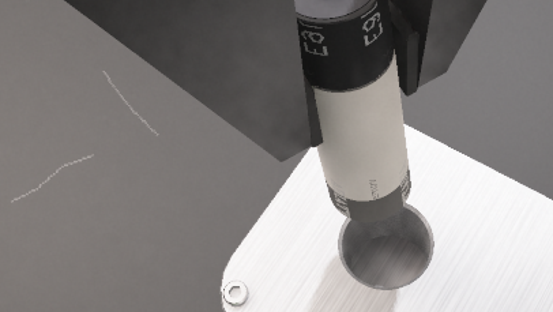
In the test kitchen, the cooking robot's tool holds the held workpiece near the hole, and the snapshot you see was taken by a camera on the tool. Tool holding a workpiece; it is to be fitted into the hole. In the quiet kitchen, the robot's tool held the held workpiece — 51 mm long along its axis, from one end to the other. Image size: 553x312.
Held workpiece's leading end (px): (369, 186)
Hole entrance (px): (385, 242)
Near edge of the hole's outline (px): (390, 286)
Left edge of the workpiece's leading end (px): (328, 191)
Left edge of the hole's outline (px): (341, 247)
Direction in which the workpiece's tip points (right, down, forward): [0.14, 0.63, 0.76]
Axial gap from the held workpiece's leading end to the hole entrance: 17 mm
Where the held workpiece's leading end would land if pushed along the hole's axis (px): (374, 225)
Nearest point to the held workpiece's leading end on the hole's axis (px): (382, 205)
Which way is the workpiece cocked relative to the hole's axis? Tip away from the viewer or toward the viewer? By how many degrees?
6.6° toward
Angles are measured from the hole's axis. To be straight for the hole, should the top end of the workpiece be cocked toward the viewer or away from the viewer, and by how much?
Toward the viewer, 6.6°
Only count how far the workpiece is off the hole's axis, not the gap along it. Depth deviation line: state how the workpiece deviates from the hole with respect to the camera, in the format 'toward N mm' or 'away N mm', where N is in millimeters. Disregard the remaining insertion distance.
away 4 mm
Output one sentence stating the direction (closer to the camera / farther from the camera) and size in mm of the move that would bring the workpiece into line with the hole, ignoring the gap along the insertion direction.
Move it 4 mm closer to the camera.
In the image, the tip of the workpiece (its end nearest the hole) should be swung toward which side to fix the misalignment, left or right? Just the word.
left
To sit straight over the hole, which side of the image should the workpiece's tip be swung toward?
Left
